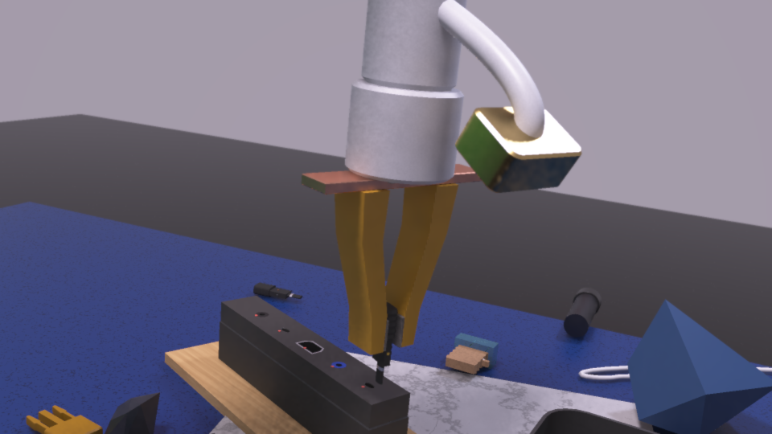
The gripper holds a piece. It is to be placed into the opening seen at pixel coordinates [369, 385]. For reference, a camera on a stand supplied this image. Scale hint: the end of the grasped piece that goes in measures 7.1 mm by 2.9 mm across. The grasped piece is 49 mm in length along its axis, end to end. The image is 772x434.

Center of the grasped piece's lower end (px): (378, 382)
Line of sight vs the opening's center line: 63 degrees
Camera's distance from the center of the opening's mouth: 49.3 cm
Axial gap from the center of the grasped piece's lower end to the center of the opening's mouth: 9.9 mm
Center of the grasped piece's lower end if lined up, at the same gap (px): (370, 370)
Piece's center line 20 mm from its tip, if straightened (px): (381, 351)
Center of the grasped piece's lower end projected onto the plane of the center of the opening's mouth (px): (377, 397)

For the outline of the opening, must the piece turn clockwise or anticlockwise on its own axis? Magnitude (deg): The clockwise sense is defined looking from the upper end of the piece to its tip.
Unclear from this view: somewhere between 18 degrees clockwise and 21 degrees anticlockwise. I'd look again from closer, or from another side.

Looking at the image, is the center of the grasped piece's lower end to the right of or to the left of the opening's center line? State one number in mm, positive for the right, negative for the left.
5.5

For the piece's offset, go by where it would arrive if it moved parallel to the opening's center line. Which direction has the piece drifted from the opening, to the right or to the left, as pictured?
It has drifted to the right.

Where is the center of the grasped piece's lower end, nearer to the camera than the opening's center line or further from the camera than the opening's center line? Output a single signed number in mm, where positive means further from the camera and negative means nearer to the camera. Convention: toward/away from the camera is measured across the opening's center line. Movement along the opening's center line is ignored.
-14.6

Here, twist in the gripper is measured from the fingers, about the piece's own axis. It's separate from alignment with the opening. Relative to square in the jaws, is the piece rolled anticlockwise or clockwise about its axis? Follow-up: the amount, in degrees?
Can't tell exactly from this view: somewhere between 36 degrees clockwise and 4 degrees anticlockwise. I'd look again from closer, or from another side.
